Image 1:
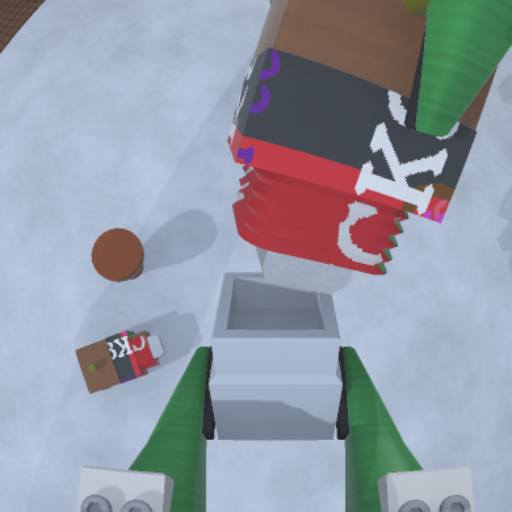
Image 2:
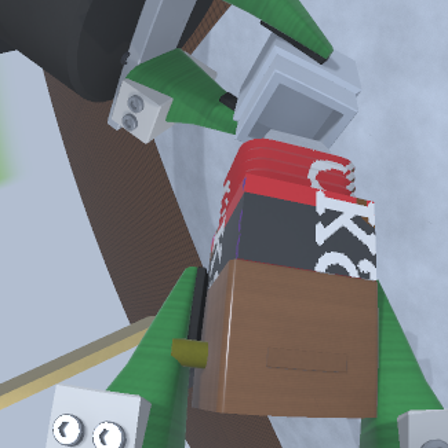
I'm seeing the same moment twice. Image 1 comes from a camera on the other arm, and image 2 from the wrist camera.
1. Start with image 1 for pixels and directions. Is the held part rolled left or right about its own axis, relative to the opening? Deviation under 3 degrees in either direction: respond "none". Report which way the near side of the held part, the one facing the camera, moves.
Right
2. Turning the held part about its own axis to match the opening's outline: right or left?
Left
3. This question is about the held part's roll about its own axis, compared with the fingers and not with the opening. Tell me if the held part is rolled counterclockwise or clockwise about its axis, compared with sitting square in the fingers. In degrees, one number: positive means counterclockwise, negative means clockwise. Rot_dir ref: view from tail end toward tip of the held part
-18
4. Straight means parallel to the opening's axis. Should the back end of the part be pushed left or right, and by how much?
Left, 16°
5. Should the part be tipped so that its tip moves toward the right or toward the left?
Its tip should move toward the right.
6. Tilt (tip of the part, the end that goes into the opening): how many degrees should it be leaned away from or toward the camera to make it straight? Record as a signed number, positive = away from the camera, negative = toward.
9°
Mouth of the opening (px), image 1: (275,301)
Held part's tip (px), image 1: (292,273)
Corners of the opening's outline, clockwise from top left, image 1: (234,277), (316,277), (324,329), (226,329)
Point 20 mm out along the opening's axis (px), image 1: (275,218)
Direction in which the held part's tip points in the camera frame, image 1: [-0.28, 0.84, 0.46]
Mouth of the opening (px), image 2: (294,125)
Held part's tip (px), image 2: (287,149)
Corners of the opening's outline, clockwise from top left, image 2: (279,82), (344,114), (307,162), (247,136)
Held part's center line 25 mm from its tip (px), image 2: (283,233)
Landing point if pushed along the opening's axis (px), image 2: (288,134)
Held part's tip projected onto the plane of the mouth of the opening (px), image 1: (291,301)
